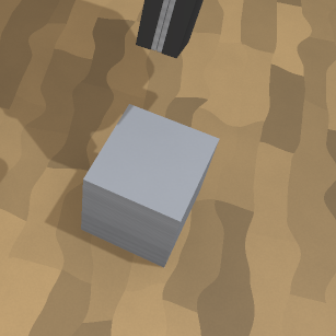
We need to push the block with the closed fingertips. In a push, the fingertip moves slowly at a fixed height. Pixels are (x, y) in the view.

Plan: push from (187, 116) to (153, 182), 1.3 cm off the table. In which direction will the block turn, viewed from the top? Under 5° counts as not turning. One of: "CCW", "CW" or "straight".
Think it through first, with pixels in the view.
In the view, it goes mostly down.
The center of mass is at (146, 186). Projected to the push's height, it's at (144, 195).
The push's line passes through the center of mass.
Pushing down, through the center of mass, slides it with almost no turn.
Answer: straight
